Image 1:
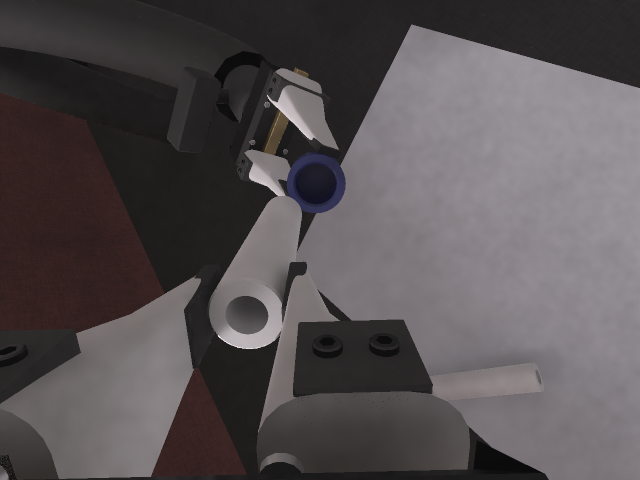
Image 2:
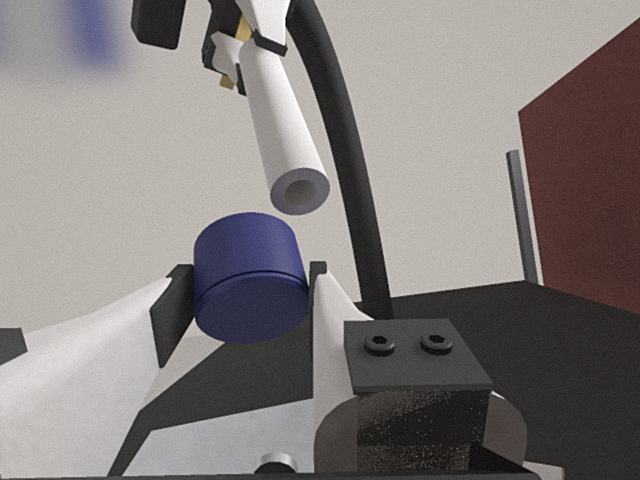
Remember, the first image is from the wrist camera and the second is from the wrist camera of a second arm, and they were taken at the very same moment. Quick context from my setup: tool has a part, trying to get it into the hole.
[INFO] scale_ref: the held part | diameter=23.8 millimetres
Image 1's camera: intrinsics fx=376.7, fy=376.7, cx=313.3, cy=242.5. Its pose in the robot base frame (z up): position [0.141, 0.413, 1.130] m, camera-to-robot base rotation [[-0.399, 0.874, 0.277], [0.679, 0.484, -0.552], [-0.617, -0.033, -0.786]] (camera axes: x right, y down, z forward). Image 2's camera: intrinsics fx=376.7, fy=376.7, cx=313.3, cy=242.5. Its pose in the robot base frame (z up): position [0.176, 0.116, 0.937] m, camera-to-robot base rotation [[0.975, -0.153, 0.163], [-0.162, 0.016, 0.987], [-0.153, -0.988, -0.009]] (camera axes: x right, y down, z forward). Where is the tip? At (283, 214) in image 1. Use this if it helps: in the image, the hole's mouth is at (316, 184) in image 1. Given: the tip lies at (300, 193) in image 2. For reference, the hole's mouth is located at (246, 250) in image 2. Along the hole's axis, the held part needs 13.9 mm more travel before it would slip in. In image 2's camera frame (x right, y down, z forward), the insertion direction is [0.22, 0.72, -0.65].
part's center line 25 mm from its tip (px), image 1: (279, 224)
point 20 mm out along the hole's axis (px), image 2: (241, 214)
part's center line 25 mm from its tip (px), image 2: (288, 156)
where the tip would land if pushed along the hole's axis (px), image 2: (308, 217)
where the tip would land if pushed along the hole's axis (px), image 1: (284, 209)
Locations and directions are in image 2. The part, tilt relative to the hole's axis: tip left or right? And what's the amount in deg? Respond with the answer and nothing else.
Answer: 0°
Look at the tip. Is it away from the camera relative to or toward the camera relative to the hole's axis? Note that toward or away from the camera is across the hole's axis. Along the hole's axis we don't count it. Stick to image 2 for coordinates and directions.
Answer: toward
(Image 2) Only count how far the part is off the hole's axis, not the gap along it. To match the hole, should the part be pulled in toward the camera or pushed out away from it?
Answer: Pushed out
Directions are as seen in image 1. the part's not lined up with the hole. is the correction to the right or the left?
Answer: to the right
